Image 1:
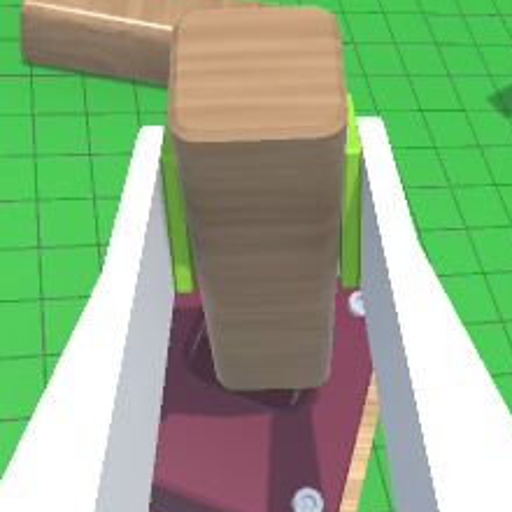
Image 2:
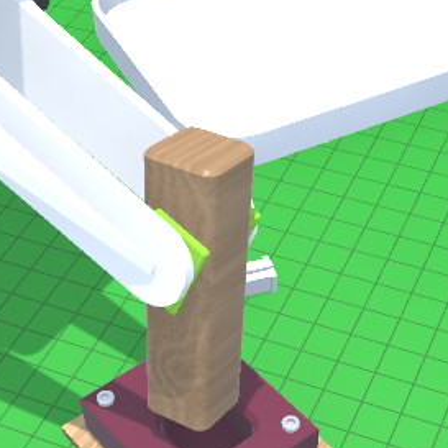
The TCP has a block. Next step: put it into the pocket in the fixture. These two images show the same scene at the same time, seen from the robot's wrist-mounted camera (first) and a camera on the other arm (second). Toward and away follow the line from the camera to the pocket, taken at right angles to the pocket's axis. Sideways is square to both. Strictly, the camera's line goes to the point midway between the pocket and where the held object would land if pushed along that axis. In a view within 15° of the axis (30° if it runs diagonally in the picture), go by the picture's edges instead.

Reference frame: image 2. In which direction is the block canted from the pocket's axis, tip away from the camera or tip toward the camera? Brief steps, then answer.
Tip at (193, 404)
50 mm back along its center line: (197, 234)
If it were straight, that would be at (178, 264)
The difference has a component of 32.7 px away from the camera
At about 3.02 px/mm, that's 32.7 / 3.02 = 10.8 mm
Its tail end leans asin(10.8 / 50) = 12° that way, so its tip points toward the camera
Answer: toward
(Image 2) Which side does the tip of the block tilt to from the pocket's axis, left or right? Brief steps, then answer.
Tip at (193, 404)
50 mm back along its center line: (197, 234)
If it were straight, that would be at (178, 264)
The difference has a component of 22.6 px right
At about 4.39 px/mm, that's 22.6 / 4.39 = 5.1 mm
Its tail end leans asin(5.1 / 50) = 6° that way, so its tip points left
Answer: left
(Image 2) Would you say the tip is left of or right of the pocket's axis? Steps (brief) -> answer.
Tip at (193, 404), pocket at (206, 423)
Gap along the axis ≈ 7.6 mm
Pushed straight in, it lands at (195, 421)
Its miss has a component of 11.3 px left
Scale that way ≈ 3.65 px/mm
Offset = 11.3 / 3.65 = 3.1 mm
Answer: left
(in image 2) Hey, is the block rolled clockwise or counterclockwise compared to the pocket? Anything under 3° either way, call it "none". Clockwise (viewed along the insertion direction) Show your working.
Across its tip, its midline runs from (166, 392) to (220, 416)
Matched to the pocket, that would run from (174, 388) to (213, 421)
So it's rolled about 18° counterclockwise
Answer: counterclockwise
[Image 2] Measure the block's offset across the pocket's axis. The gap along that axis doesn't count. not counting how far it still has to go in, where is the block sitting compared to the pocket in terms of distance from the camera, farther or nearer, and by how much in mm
farther, 0.9 mm
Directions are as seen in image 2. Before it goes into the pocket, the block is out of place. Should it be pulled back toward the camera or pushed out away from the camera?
Pulled back
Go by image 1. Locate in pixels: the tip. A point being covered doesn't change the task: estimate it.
(272, 337)
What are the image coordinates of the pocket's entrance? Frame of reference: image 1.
(256, 341)
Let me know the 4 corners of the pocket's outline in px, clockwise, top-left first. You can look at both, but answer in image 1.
(221, 277), (323, 315), (294, 412), (184, 369)
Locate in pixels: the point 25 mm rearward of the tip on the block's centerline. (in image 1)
(267, 267)
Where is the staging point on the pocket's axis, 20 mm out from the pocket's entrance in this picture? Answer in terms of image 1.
(280, 285)
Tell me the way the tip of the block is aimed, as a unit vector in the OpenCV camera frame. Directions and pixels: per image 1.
[0.05, 0.58, 0.81]
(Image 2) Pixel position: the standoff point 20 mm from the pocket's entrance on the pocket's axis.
(202, 375)
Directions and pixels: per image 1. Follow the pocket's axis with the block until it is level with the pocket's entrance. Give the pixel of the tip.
(263, 357)
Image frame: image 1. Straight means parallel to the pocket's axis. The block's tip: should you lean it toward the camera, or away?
toward
